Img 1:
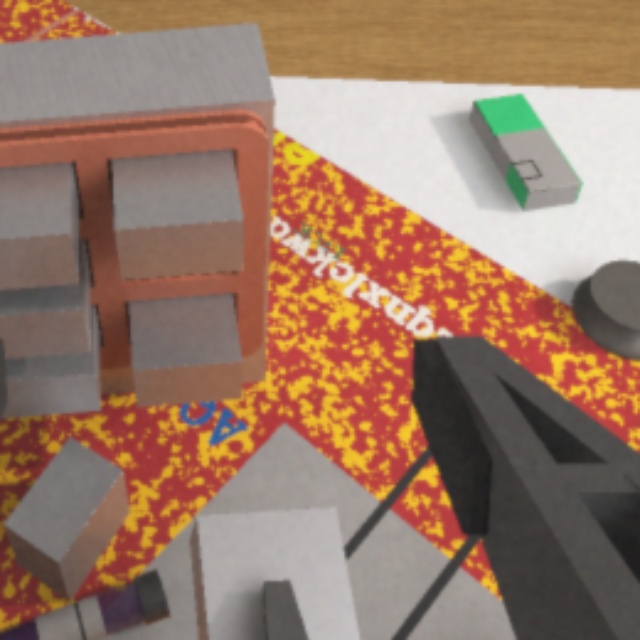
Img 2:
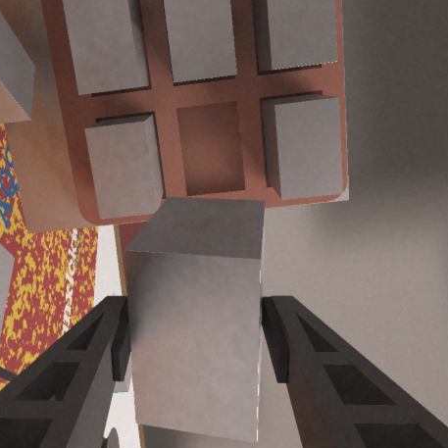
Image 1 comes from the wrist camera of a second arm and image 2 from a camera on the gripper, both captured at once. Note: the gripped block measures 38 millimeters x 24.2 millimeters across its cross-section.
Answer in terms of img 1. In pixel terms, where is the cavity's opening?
(178, 256)
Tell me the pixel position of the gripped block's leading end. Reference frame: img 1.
(260, 523)
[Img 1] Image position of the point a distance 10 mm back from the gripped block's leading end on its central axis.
(265, 562)
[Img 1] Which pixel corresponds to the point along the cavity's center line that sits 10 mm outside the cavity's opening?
(180, 279)
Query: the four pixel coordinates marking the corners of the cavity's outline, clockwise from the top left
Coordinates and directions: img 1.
(115, 235), (237, 225), (237, 276), (122, 285)
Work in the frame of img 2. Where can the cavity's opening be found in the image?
(211, 149)
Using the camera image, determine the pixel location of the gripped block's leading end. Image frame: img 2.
(215, 268)
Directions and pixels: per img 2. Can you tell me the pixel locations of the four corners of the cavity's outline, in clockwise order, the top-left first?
(175, 108), (237, 100), (245, 190), (186, 196)
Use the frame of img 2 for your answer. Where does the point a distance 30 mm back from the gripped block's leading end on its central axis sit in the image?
(195, 338)
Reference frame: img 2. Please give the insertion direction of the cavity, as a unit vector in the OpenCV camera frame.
[0.05, -0.23, 0.97]
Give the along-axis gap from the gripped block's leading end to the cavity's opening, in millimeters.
92.3 mm
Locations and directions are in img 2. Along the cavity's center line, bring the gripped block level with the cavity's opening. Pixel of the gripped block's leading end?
(206, 183)
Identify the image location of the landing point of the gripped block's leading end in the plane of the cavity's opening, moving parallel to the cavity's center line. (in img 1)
(223, 259)
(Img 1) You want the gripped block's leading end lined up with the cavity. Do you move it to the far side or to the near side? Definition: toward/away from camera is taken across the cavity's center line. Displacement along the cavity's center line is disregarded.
near side
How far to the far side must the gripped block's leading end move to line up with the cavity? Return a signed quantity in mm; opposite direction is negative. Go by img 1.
-4.8
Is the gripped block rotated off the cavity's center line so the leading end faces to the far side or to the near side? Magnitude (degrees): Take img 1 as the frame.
near side, 10.3 deg
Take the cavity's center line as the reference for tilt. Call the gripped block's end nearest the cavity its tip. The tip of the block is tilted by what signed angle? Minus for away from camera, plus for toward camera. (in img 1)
+10.3°
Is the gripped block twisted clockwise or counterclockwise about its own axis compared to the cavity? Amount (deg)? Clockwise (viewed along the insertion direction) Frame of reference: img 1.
clockwise, 5.6 deg
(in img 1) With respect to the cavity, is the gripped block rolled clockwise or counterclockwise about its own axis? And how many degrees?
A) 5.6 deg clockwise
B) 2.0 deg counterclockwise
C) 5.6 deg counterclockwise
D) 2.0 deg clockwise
A
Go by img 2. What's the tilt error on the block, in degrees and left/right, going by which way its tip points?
10.2° right
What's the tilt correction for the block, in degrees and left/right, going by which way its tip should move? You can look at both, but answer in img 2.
10.2° left
